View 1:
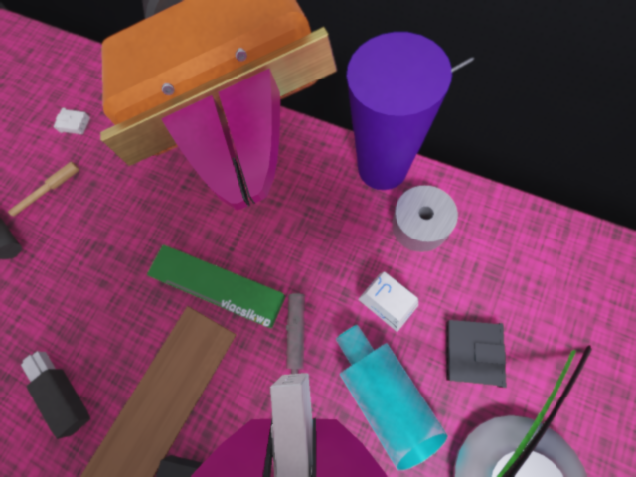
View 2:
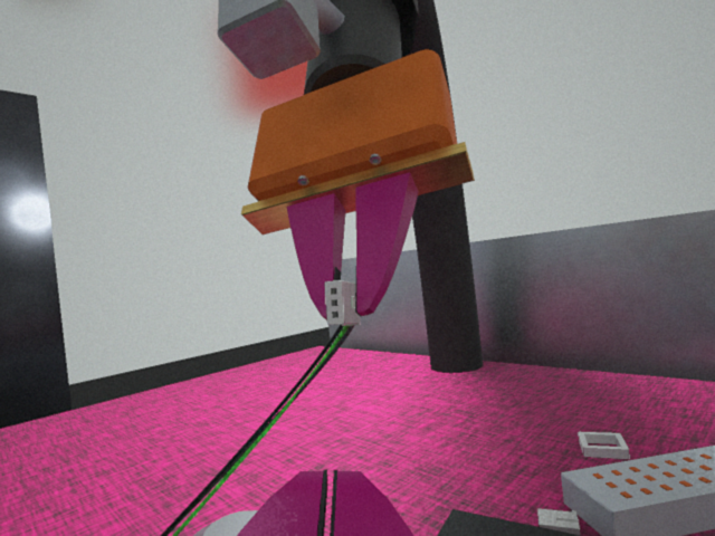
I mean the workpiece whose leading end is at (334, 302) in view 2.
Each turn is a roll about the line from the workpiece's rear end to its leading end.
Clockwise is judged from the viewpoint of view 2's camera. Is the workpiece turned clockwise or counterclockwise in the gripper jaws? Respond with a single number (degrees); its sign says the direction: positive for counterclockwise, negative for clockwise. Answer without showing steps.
-5

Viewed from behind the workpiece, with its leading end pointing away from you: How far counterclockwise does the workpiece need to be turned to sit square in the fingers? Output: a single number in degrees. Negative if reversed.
-5
